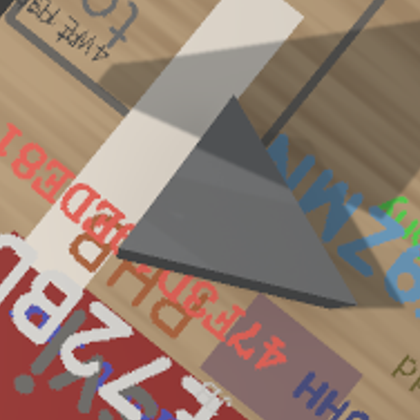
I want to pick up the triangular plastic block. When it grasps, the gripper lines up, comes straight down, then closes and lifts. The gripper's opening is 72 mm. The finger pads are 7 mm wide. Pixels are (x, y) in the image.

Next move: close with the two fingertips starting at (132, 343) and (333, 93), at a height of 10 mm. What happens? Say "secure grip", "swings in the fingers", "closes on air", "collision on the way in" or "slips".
secure grip
